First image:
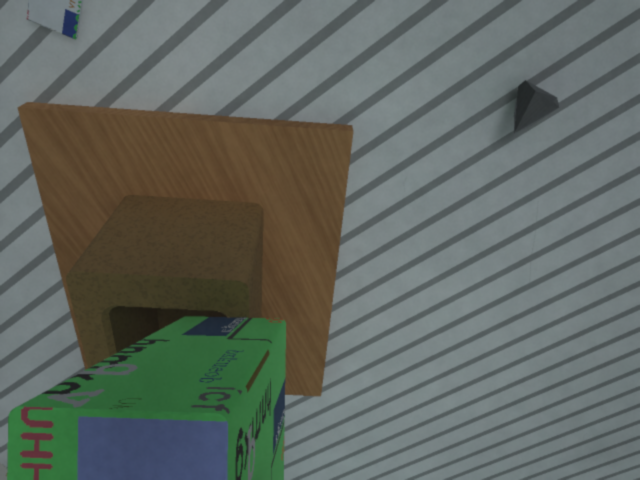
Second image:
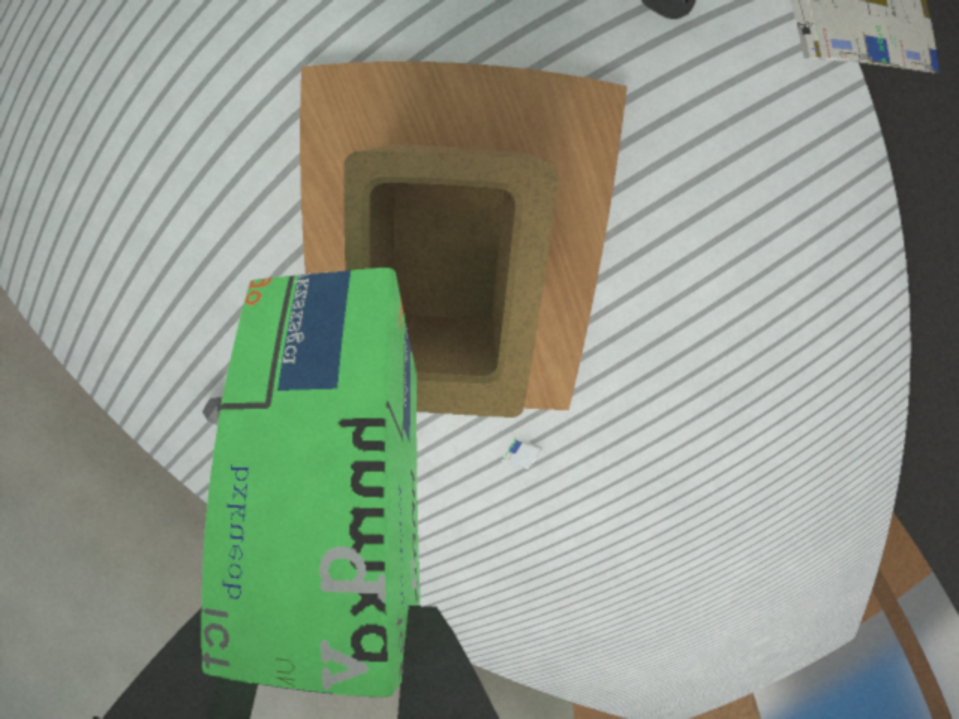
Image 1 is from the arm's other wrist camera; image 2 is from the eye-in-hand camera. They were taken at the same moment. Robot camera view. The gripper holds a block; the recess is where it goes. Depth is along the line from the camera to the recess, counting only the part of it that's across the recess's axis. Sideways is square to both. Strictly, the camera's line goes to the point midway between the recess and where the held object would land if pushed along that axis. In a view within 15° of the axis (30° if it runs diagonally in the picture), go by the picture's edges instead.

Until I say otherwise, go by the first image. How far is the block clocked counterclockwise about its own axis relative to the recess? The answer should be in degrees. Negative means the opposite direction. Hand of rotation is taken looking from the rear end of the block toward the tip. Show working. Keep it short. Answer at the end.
Across its tip, its midline runs from (179, 398) to (285, 401)
Matched to the recess, that would run from (180, 394) to (284, 405)
So it's rolled about 4° counterclockwise
=> 4
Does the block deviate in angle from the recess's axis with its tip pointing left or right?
Right
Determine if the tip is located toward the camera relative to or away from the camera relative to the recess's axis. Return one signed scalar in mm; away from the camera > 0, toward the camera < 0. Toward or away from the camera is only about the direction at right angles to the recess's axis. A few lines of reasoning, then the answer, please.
The first image: tip at (232, 399), recess at (174, 374)
The second image: tip at (344, 336), recess at (437, 288)
Let g be the gap along the axis, d the offset away from the first image's camera, and s the offset to the right in the first image
s ≈ 22.8 mm
In the first image it looks 3.5 mm out along the axis: 0.77 g + 0.64 d - 0.05 s = 3.5
In the second image it looks 18.6 mm out along the axis: 0.35 g - 0.93 d - 0.06 s = 18.6
Solving: g = 18.2 mm, d = -14.6 mm
=> -14.6
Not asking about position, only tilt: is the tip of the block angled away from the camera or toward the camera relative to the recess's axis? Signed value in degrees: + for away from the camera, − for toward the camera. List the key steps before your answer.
If it were straight, the block would be seen about 52° from end-on
It's seen about 23° from end-on
Its rear end leans 52 - 23 = 29° toward the camera, so its tip points away from the camera
=> 29
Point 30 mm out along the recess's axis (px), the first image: (151, 444)
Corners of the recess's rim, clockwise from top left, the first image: (104, 308), (228, 315), (231, 429), (128, 424)
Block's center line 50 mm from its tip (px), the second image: (332, 511)
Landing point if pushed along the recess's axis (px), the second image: (358, 311)
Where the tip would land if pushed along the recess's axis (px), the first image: (239, 361)
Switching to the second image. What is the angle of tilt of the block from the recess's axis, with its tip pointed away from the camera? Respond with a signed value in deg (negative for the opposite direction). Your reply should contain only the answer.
-28
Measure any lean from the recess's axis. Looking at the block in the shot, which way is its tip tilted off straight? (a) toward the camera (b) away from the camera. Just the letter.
a
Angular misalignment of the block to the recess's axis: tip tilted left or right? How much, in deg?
Left, 16°
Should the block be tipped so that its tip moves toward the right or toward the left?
Its tip should move toward the right.
